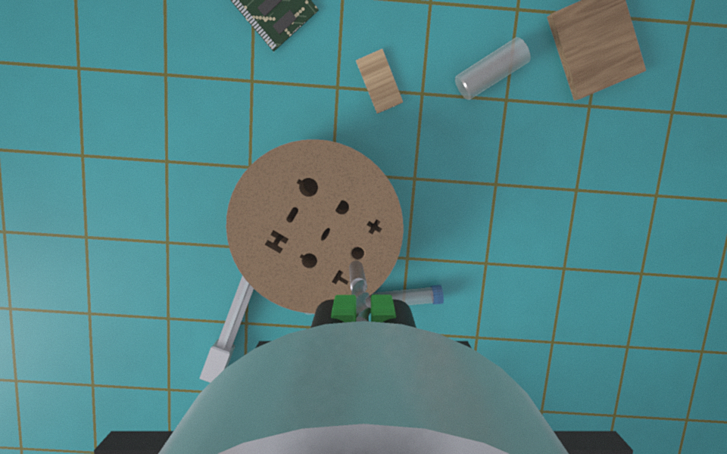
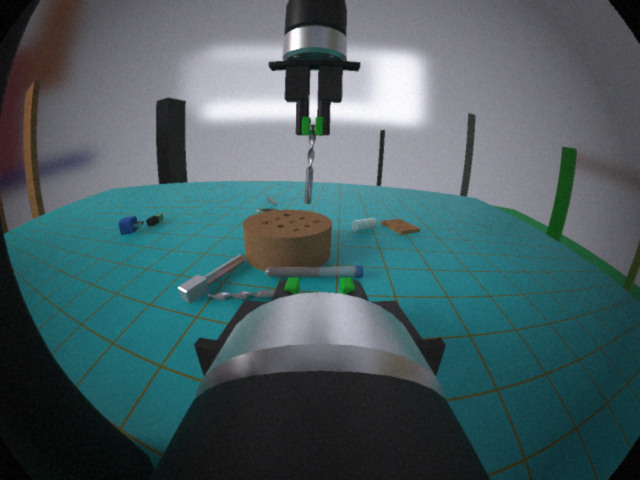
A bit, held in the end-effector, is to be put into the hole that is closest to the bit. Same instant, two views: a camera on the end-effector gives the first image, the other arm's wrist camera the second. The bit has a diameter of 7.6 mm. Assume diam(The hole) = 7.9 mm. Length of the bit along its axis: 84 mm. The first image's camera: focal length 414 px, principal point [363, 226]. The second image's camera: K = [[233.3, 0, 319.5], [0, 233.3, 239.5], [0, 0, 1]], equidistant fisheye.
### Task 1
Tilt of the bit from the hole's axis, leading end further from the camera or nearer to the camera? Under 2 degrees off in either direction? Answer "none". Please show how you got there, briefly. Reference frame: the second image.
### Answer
If it were straight, the bit would be seen about 77° from end-on
It's seen about 78° from end-on
Its rear end leans 78 - 77 = 1° further from the camera, so its leading end points nearer to the camera
So: none
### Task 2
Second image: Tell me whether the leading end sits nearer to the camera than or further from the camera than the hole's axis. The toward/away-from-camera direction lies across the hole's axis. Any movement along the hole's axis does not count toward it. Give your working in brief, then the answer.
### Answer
The second image: leading end at [307, 203], hole at [308, 225]
The first image: leading end at [356, 267], hole at [357, 253]
Let g be the gap along the axis, d the offset away from the second image's camera, and s the offset to the right in the second image
s ≈ -1.0 mm
In the second image it looks 24.4 mm out along the axis: 0.95 g + 0.32 d = 24.4
In the first image it looks 7.4 mm out along the axis: 0.23 g - 0.97 d - 0.08 s = 7.4
Solving: g = 26.1 mm, d = -1.3 mm
So: Nearer
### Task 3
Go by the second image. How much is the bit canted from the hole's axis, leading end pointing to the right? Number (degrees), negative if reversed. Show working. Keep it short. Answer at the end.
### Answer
Leading end at [307, 203]
50 mm back along its center line: [310, 156]
If it were straight, that would be at [308, 156]
The difference has a component of 2.2 px to the right
At about 0.97 px/mm, that's 2.2 / 0.97 = 2.3 mm
Its rear end leans asin(2.3 / 50) = 3° that way, so its leading end points to the left
So: -3
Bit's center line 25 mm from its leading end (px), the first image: [357, 279]
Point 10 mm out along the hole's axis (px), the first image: [357, 257]
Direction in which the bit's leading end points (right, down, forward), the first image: [-0.05, -0.14, 0.99]
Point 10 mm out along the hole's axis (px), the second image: [308, 217]
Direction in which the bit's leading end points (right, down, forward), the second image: [-0.08, 0.93, 0.35]
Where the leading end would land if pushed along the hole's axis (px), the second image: [307, 226]
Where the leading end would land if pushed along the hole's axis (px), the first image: [356, 255]
